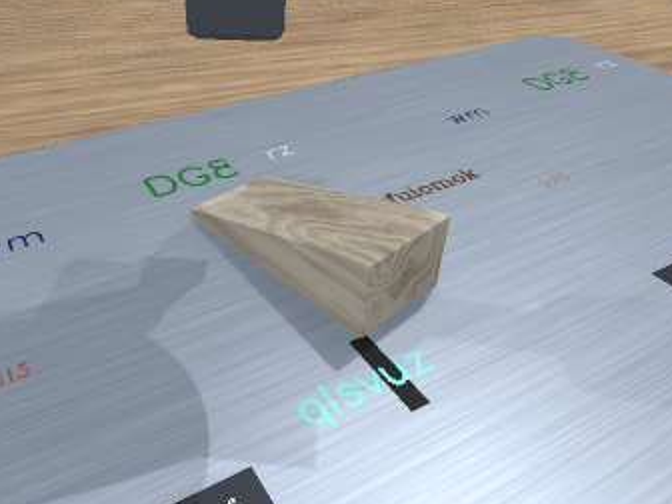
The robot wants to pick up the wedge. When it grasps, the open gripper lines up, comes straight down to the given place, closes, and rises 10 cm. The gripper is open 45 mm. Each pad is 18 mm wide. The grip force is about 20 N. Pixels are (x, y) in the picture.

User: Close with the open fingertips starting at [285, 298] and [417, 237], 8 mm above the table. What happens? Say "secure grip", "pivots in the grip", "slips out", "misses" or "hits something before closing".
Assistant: secure grip
